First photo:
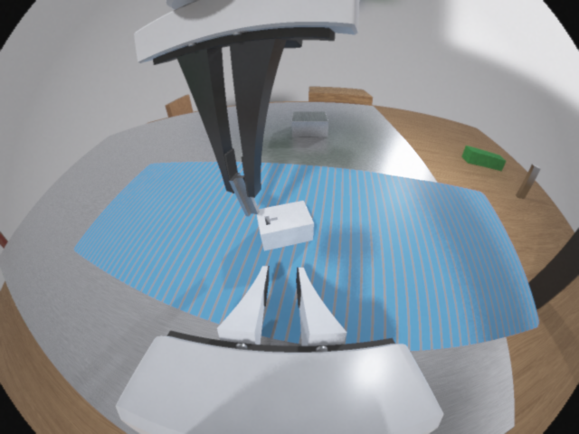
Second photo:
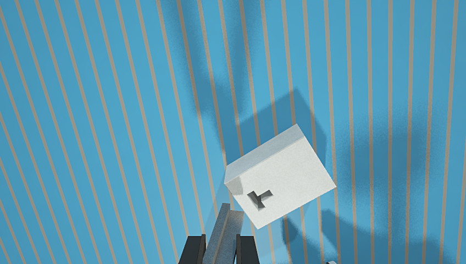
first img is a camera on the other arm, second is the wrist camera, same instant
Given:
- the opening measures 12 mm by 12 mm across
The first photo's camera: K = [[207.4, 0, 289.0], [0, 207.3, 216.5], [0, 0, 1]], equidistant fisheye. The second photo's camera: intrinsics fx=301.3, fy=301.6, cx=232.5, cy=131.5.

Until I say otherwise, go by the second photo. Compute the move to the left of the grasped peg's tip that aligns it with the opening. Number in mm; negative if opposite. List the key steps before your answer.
Tip at (233, 213), opening at (261, 198)
Gap along the axis ≈ 8.7 mm
Pushed straight in, it lands at (234, 204)
Its miss has a component of 27.8 px to the left
Scale that way ≈ 1.82 px/mm
Offset = 27.8 / 1.82 = 15.3 mm
Answer: -15.3
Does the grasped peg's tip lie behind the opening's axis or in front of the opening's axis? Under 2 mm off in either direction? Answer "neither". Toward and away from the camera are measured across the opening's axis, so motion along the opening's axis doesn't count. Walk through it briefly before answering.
The second photo: tip at (233, 213), opening at (261, 198)
The first photo: tip at (253, 212), opening at (271, 219)
Let g be the gap along the axis, d the offset away from the second photo's camera, and s the offset to the right in the second photo
s ≈ -15.3 mm
In the second photo it looks 6.5 mm out along the axis: 0.49 g + 0.87 d + 0.08 s = 6.5
In the first photo it looks 8.9 mm out along the axis: 0.71 g - 0.62 d - 0.34 s = 8.9
Solving: g = 8.7 mm, d = 4.0 mm
Answer: behind
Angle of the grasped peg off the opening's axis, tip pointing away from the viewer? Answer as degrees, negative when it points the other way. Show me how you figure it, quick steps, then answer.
Tip at (233, 213)
30 mm back along its center line: (221, 254)
If it were straight, that would be at (230, 251)
The difference has a component of 4.2 px away from the viewer
At about 1.95 px/mm, that's 4.2 / 1.95 = 2.2 mm
Its rear end leans asin(2.2 / 30) = 4° that way, so its tip points toward the viewer
Answer: -4
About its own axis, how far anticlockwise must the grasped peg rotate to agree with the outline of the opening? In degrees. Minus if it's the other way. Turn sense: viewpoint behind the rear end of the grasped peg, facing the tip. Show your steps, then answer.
Across its tip, its midline runs from (222, 212) to (244, 214)
Matched to the opening, that would run from (224, 217) to (242, 208)
So it's rolled about 34° clockwise
Answer: 34
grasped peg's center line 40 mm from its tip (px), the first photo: (238, 178)
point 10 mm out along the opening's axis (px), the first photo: (270, 211)
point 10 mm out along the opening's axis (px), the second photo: (262, 207)
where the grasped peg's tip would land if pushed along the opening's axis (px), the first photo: (255, 219)
